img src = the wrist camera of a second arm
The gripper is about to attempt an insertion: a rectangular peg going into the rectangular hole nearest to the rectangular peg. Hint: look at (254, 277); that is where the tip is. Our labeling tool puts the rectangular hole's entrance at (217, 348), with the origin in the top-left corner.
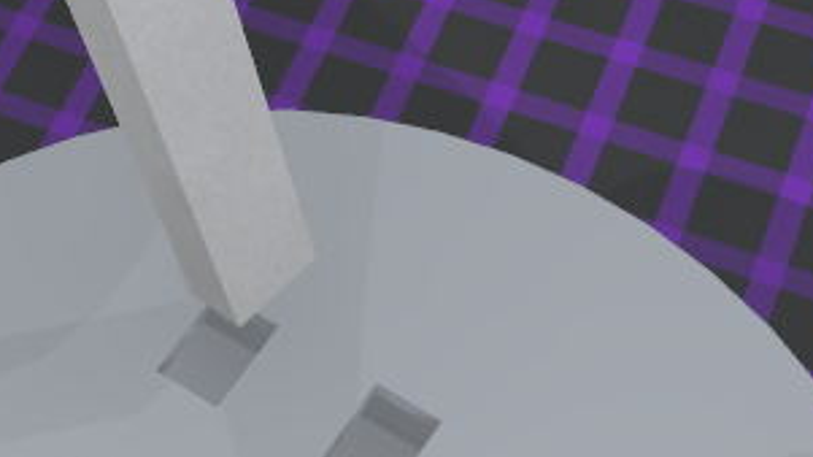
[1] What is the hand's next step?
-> Swing the rectangular peg's tail end 12.4 deg right and 9.5 deg toward the camera, pivoting on its tip. Turn it 11.3 deg counterclockwise, as seen from its tail end. Shift the rectangular peg 0.44 cm left and 0.33 cm toward the camera. Then guide it straight in.
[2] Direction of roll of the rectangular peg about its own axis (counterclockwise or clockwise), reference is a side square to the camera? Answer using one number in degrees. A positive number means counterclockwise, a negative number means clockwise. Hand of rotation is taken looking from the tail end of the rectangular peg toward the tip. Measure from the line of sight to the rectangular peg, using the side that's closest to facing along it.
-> 27.7
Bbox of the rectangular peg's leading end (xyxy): [193, 227, 317, 329]
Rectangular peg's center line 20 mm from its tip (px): (207, 152)
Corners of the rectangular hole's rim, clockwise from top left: (218, 290), (279, 325), (216, 407), (155, 370)
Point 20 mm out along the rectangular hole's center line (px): (211, 256)
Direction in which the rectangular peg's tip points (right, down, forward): [0.30, 0.57, 0.77]
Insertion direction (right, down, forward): [0.09, 0.45, 0.89]
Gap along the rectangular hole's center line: 0.96 cm
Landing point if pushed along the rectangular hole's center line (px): (255, 320)
